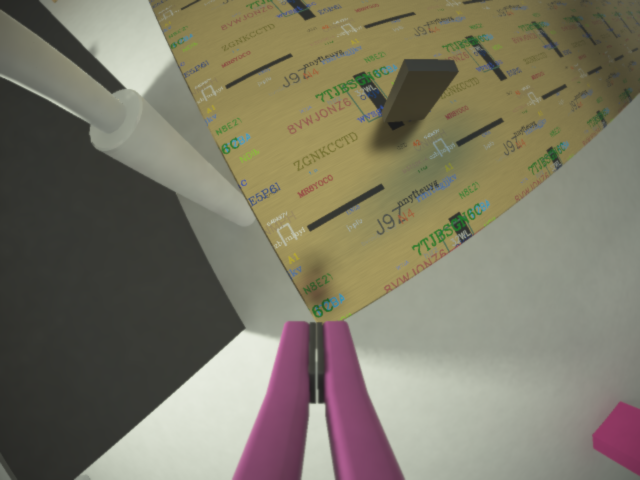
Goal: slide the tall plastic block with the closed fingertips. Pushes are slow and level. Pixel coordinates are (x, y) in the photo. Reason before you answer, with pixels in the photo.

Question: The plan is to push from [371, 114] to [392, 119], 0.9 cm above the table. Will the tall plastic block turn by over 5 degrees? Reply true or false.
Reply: Center of mass: [415, 93]
Looking along the push, its line passes 1.4 cm right of the center of mass.
Pushing on the right turns it counterclockwise.
Answer: true
